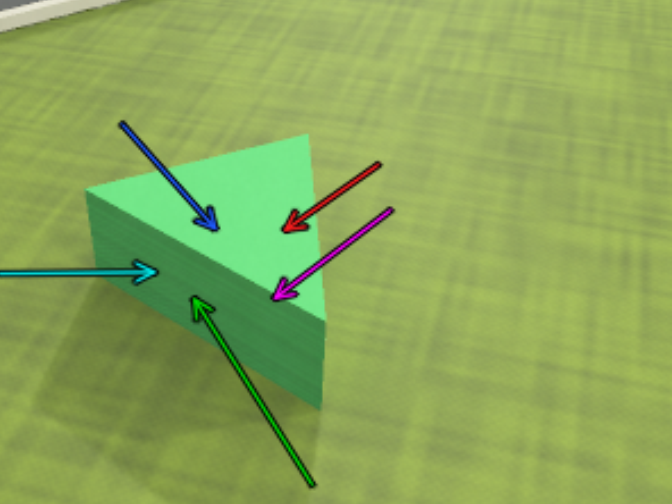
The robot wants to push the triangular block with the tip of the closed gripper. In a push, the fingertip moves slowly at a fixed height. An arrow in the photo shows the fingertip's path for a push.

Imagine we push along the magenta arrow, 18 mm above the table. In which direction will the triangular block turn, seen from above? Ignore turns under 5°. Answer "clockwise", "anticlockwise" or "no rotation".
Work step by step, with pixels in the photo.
The push goes from (390, 210) to (275, 297).
In the photo, it goes mostly left.
The center of mass is at (238, 251). Projected to the push's height, it's at (237, 234).
The push's line passes below the center of mass.
Pushing left, below the center of mass, turns it clockwise.
Answer: clockwise
